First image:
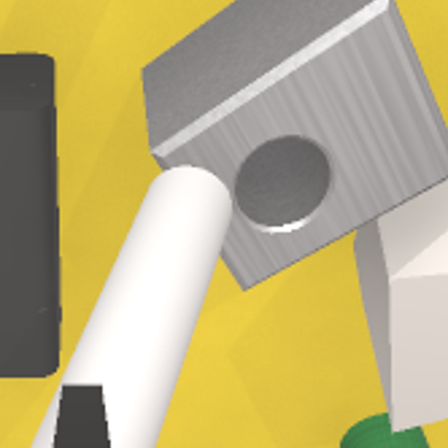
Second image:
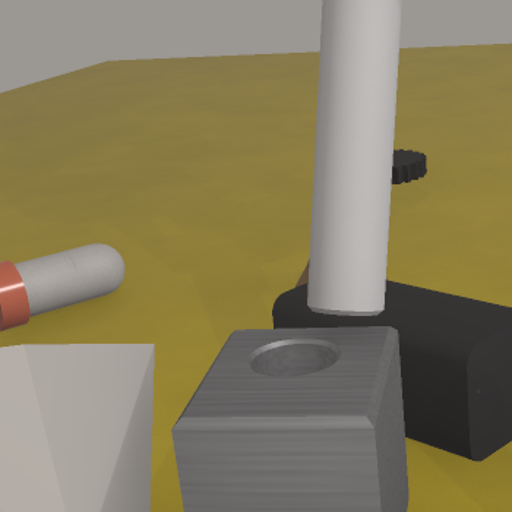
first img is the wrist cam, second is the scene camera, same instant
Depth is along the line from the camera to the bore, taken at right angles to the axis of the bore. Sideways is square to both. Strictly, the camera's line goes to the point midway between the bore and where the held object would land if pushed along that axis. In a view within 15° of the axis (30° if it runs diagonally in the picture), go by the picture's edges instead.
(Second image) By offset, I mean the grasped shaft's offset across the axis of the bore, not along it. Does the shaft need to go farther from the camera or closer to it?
Closer to the camera, by 13.9 mm.
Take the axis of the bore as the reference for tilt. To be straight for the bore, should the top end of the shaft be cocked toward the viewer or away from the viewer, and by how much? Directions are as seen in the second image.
Toward the viewer, 15°
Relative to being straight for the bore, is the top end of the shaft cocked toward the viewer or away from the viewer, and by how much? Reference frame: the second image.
Away from the viewer, 15°
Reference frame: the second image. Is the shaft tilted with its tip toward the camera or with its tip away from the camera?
It's tilted 15° with its tip toward the camera.
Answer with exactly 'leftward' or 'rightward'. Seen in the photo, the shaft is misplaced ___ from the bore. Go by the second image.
rightward
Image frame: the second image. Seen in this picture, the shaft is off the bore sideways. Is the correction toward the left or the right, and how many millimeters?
Toward the left, 12.0 mm
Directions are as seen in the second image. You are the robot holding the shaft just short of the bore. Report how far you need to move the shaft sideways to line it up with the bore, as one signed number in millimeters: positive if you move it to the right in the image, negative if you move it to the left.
-12.0 mm
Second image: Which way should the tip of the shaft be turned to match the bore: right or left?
Right
